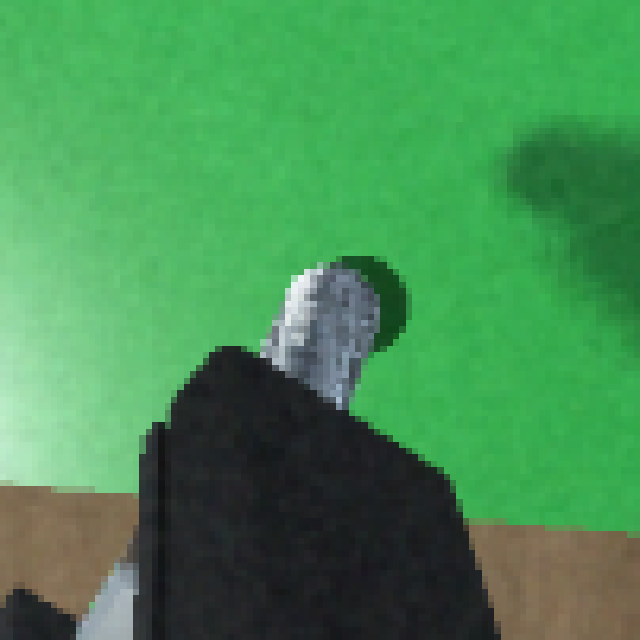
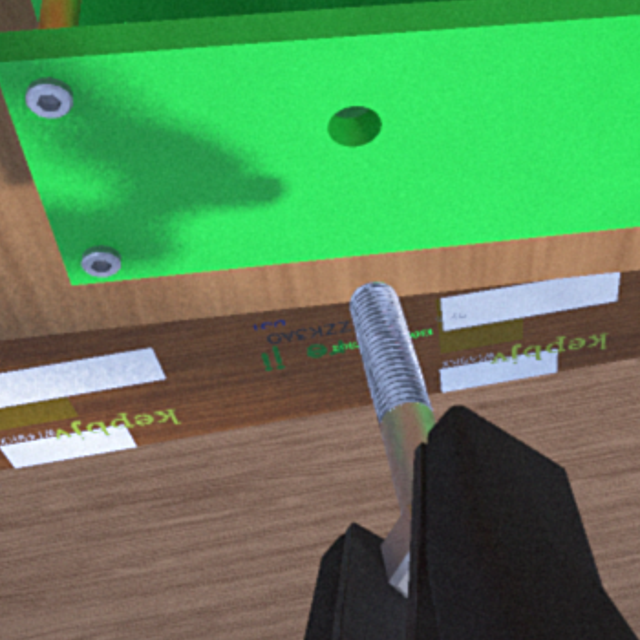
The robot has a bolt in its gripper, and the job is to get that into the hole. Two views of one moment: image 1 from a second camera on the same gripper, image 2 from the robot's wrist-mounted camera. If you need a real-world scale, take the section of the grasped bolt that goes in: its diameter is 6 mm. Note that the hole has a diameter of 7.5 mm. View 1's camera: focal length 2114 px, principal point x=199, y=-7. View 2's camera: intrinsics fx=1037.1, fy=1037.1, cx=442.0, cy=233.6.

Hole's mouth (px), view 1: x=359, y=305
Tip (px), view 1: x=333, y=307
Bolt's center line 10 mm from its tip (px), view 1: x=305, y=373
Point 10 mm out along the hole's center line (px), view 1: x=345, y=322
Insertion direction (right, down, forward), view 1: [0.17, 0.02, 0.99]
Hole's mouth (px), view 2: x=354, y=126
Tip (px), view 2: x=373, y=300
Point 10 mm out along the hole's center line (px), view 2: x=363, y=177
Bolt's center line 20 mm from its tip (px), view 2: x=403, y=410
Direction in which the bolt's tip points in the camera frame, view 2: [-0.22, -0.53, 0.82]
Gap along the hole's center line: 28 mm
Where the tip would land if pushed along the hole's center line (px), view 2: x=348, y=145
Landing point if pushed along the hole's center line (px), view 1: x=373, y=260

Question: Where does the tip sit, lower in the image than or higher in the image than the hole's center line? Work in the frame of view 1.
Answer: Higher

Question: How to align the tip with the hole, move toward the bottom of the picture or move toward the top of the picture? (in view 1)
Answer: Down

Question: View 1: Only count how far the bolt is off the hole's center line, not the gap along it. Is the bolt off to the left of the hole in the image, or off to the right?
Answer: It's off to the right.

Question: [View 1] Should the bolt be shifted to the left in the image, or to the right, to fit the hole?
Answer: It should be shifted to the left.

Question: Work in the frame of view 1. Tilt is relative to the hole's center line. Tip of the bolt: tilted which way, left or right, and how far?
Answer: 3° to the right

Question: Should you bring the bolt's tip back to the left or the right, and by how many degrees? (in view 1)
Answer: The left, 3°

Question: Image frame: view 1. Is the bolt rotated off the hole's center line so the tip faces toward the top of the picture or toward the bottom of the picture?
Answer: Up

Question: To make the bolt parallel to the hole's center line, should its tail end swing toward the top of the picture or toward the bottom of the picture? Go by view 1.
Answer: Up

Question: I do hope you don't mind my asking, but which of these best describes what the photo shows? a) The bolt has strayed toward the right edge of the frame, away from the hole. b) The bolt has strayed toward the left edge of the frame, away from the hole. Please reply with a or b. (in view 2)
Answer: b

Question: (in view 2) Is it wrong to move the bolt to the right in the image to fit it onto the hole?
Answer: No
